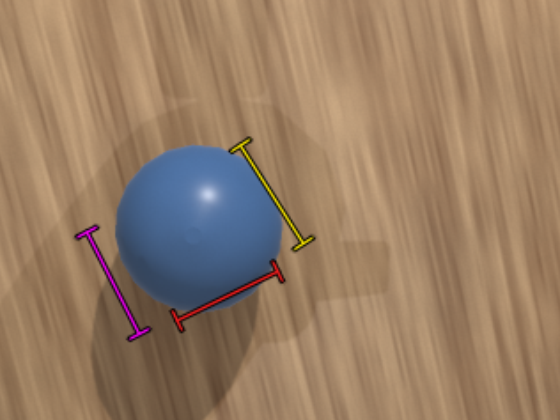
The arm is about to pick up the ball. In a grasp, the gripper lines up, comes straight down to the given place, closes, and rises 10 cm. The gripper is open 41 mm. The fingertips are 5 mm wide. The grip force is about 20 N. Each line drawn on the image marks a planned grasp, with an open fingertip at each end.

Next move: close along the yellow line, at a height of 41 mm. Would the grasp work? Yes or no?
No
